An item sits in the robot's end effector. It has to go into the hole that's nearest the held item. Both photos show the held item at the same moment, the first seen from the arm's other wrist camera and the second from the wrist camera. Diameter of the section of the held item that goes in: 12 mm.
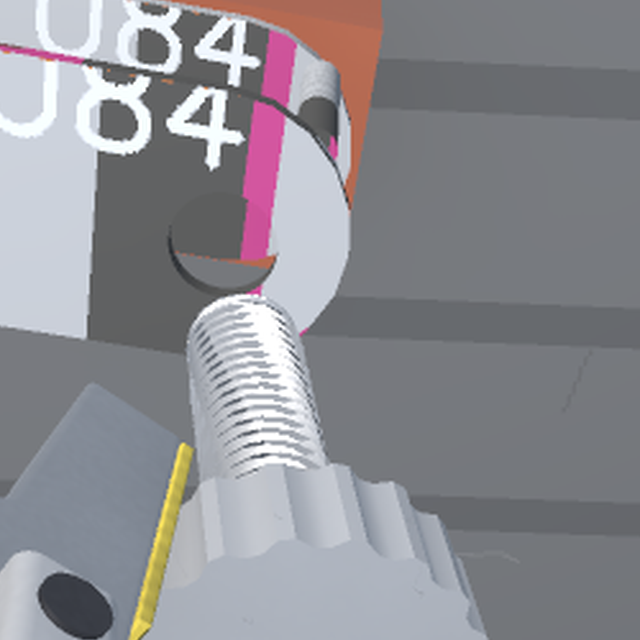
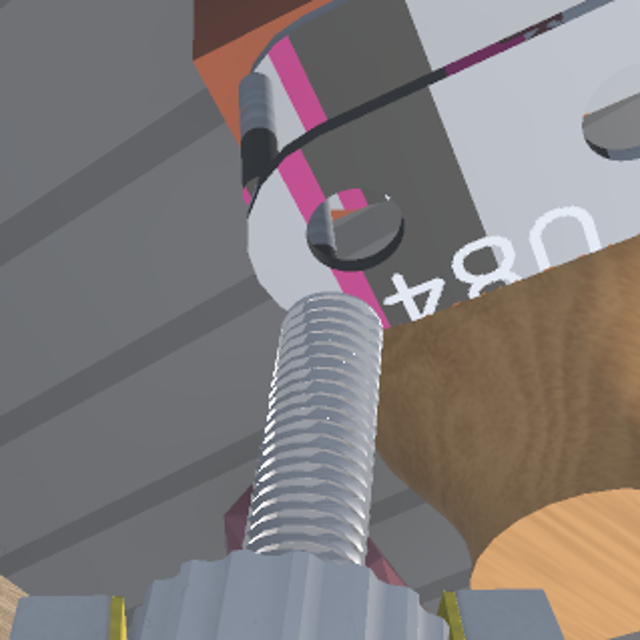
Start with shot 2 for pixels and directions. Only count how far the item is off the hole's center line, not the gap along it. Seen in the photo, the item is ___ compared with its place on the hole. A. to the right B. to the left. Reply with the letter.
B
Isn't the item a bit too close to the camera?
Yes
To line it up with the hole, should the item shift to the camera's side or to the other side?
the other side
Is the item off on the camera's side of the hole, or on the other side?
the camera's side
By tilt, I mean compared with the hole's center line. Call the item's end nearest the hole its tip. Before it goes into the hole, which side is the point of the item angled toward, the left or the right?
It's angled toward the right.
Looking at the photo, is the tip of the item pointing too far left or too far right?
It's pointing too far right.
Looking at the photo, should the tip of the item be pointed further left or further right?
It should be pointed further left.
